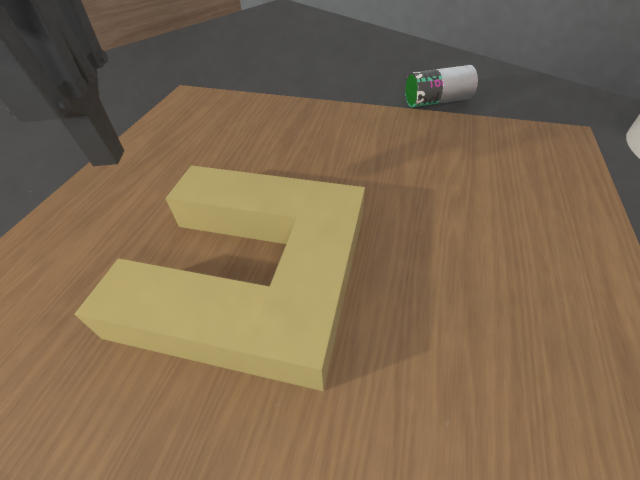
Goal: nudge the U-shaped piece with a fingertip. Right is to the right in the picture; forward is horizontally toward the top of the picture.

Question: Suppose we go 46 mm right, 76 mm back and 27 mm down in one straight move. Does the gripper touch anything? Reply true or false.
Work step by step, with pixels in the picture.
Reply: Path of the gripper's tip: (109, 158) to (187, 344)
Height above the table: 58 mm to 31 mm
Nothing is in the way.
Answer: false
